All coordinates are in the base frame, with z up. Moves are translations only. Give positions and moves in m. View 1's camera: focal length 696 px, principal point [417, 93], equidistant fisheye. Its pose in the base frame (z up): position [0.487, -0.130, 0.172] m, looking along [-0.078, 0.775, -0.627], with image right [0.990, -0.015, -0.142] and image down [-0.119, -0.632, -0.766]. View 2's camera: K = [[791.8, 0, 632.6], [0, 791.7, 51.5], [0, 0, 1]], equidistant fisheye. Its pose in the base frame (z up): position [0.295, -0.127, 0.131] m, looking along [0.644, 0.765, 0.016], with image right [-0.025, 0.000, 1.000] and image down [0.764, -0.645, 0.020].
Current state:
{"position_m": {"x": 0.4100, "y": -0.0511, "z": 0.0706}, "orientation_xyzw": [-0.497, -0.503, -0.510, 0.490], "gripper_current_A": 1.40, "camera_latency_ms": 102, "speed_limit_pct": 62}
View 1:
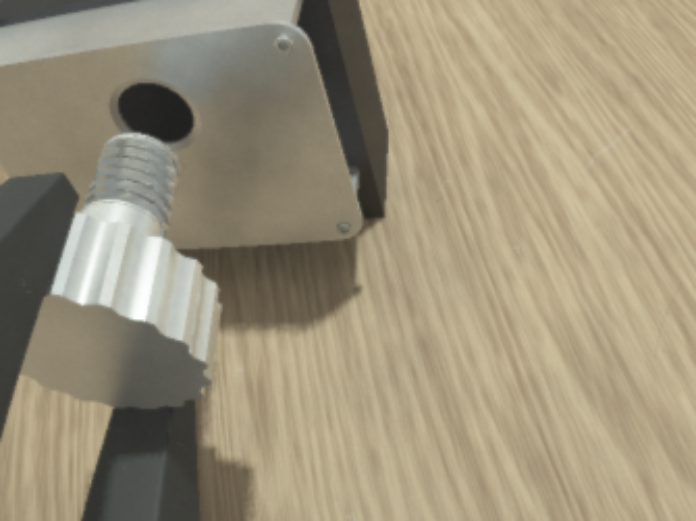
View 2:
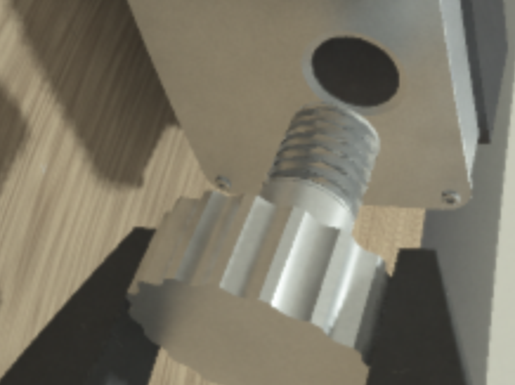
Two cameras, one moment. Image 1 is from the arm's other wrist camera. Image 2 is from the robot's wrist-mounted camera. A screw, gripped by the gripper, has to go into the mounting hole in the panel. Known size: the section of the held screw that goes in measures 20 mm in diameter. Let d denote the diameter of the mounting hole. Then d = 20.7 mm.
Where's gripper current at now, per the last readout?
1.40 A
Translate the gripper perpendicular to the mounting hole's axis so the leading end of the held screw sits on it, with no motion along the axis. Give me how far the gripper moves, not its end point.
{"x": -0.0017, "y": 0.0000, "z": -0.0002}
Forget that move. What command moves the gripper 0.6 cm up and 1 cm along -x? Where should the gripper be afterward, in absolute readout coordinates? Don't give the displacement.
{"x": 0.4000, "y": -0.0511, "z": 0.0766}
